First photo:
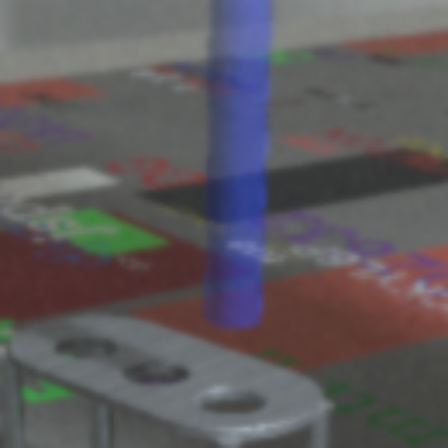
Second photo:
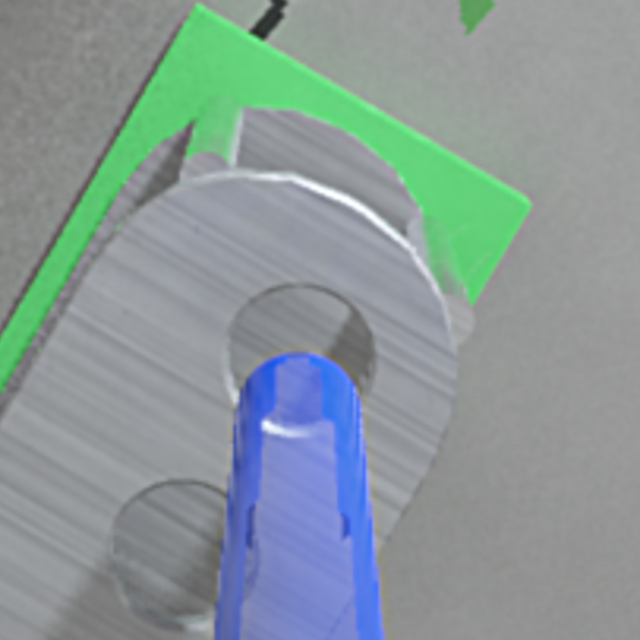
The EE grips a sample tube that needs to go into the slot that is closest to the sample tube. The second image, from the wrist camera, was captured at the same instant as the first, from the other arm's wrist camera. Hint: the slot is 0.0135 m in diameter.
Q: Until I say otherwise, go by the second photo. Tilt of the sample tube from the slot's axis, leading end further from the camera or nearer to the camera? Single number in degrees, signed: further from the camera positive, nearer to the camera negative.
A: 0
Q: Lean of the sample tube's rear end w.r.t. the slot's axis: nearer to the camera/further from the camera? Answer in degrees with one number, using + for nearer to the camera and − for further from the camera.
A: 0
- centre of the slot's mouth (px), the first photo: x=231, y=400
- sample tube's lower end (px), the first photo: x=232, y=319
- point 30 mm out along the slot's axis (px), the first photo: x=234, y=250
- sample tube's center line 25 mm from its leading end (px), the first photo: x=236, y=189
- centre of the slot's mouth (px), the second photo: x=299, y=360
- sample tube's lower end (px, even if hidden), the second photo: x=298, y=411
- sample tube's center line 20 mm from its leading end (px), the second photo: x=298, y=486
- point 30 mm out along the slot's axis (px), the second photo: x=298, y=460
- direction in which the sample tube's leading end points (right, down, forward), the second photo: [0.04, -0.04, 1.00]
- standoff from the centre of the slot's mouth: 16 mm
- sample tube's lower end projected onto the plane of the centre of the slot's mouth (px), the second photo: x=298, y=360
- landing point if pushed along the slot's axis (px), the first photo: x=231, y=400
